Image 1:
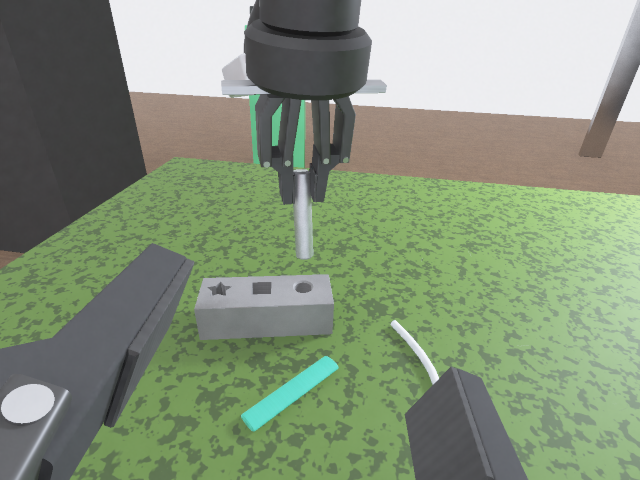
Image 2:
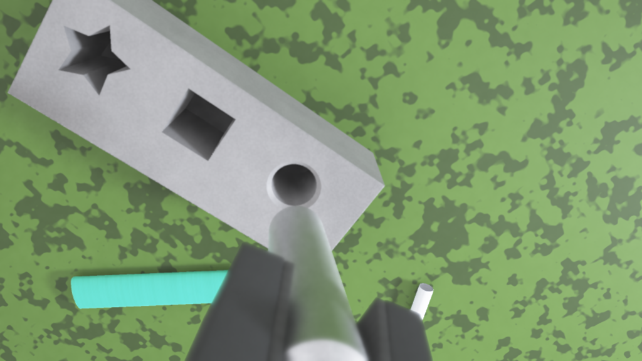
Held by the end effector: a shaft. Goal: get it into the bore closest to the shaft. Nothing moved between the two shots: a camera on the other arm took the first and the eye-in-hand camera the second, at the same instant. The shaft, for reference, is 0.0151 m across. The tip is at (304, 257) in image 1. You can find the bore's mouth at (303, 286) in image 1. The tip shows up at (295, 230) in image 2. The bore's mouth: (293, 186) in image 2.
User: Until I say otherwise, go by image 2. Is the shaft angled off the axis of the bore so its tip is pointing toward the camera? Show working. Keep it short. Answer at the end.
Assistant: If it were straight, the shaft would be seen about 28° from end-on
It's seen about 18° from end-on
Its rear end leans 28 - 18 = 10° toward the camera, so its tip points away from the camera
Final answer: No
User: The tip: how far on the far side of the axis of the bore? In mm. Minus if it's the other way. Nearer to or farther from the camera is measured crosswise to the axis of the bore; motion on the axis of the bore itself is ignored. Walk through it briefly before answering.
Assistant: Image 2: tip at (295, 230), bore at (293, 186)
Image 1: tip at (304, 257), bore at (303, 286)
Let g be the gap along the axis, d the offset away from image 2's camera, and s the offset to the right in image 2
s ≈ 1.6 mm
In image 2 it looks 12.0 mm out along the axis: 0.38 g + 0.92 d - 0.01 s = 12.0
In image 1 it looks 25.1 mm out along the axis: 0.79 g - 0.51 d + 0.34 s = 25.1
Solving: g = 31.2 mm, d = 0.2 mm
Final answer: 0.2
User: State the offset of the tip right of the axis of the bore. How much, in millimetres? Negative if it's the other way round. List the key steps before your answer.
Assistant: Tip at (295, 230), bore at (293, 186)
Gap along the axis ≈ 31.1 mm
Pushed straight in, it lands at (298, 187)
Its miss has a component of 4.8 px right
Scale that way ≈ 2.97 px/mm
Offset = 4.8 / 2.97 = 1.6 mm
Final answer: 1.6
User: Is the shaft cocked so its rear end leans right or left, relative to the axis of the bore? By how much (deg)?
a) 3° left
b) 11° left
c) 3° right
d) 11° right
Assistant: c
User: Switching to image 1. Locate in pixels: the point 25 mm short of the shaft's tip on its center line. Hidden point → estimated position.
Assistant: (303, 229)
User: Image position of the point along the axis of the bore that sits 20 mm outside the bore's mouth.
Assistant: (303, 268)
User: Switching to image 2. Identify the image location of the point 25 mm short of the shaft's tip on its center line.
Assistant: (300, 263)
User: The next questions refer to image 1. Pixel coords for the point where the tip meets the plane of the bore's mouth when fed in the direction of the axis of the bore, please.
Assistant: (304, 286)
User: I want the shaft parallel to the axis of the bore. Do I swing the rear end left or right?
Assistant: Right
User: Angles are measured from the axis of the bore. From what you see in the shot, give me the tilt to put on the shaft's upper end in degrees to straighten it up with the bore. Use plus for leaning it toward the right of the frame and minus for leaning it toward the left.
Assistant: 3°
